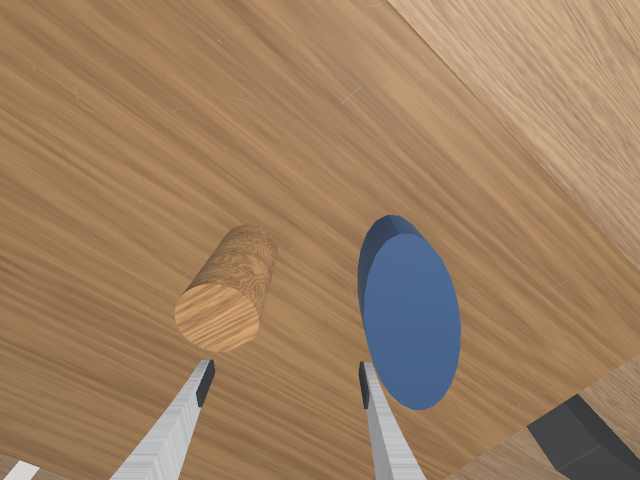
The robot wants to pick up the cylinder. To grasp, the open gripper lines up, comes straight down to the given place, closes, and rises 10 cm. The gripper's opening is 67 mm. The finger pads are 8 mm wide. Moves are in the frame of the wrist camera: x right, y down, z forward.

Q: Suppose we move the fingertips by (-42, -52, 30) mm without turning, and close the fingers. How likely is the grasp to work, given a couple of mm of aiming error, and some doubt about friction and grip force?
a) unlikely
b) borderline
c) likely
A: a
